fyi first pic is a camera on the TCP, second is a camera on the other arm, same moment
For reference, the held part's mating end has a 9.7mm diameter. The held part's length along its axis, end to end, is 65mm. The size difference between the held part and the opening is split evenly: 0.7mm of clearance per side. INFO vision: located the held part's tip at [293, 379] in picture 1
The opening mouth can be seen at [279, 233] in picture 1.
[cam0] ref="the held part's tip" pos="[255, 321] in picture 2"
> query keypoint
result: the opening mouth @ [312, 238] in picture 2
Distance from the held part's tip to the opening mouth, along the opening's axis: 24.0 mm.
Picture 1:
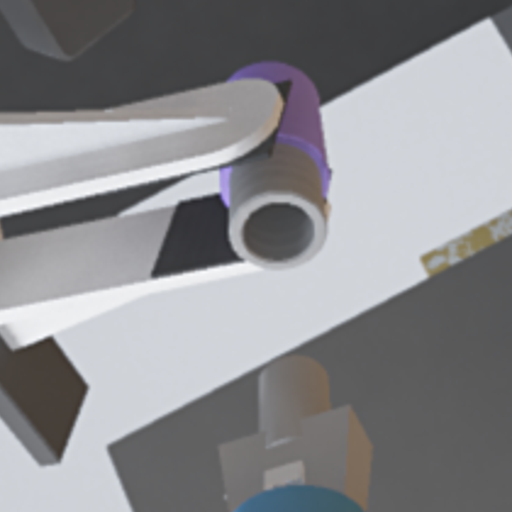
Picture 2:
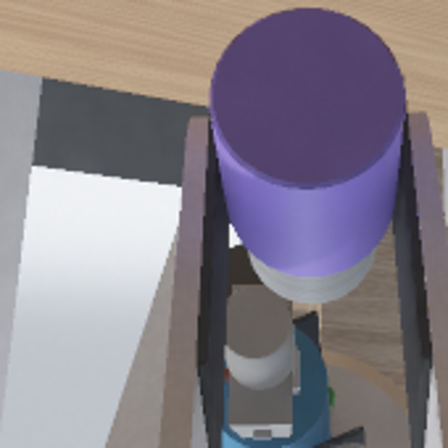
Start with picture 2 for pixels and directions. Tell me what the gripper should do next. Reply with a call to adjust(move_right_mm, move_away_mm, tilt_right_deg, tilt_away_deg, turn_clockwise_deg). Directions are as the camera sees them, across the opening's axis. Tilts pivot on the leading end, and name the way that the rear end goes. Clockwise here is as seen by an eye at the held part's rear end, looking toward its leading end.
adjust(7.9, 1.5, -1, 2, 0)
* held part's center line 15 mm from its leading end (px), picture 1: [296, 458]
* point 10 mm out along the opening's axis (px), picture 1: [282, 273]
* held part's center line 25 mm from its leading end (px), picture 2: [266, 378]
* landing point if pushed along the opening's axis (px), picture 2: [244, 258]
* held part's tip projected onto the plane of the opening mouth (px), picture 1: [285, 274]
